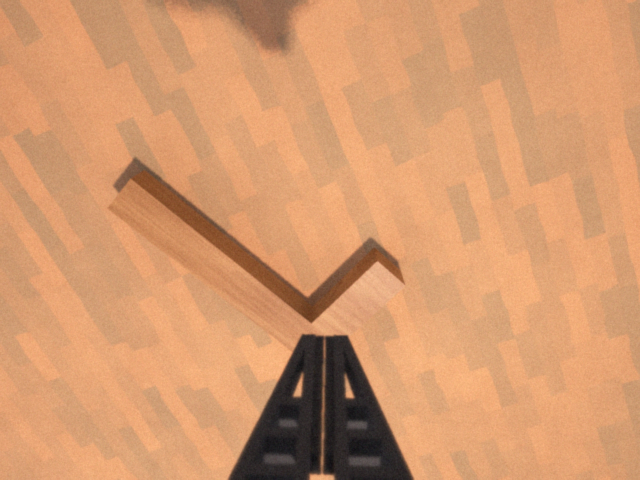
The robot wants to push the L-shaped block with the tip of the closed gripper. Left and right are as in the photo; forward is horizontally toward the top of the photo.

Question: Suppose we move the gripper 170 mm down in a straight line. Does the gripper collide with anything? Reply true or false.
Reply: true
